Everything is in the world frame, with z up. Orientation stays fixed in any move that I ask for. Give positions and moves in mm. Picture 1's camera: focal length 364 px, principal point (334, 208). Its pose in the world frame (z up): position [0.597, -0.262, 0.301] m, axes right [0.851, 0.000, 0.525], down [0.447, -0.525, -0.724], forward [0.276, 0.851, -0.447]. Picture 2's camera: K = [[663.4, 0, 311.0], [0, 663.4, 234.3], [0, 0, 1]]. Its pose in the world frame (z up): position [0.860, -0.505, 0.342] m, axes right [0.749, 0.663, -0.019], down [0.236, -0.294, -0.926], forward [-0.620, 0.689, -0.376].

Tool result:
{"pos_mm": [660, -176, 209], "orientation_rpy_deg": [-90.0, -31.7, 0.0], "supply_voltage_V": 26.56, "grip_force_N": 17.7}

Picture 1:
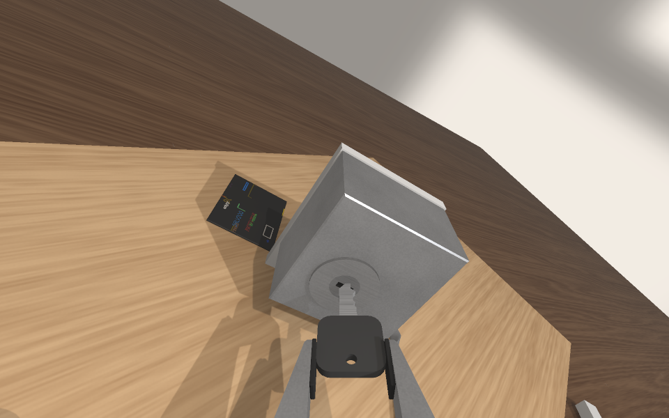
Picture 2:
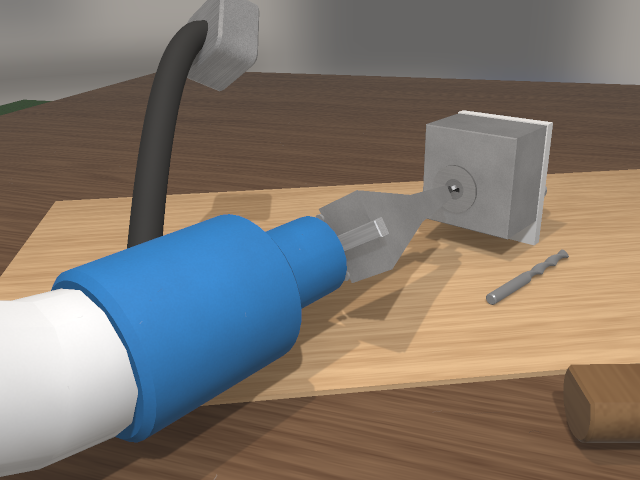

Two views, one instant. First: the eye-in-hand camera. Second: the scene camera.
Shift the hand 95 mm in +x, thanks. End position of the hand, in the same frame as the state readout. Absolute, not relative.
[755, -176, 209]

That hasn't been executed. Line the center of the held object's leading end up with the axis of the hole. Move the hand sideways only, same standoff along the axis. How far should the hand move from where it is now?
[-1, 0, -2]

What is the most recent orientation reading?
[-90.0, -31.7, 0.0]
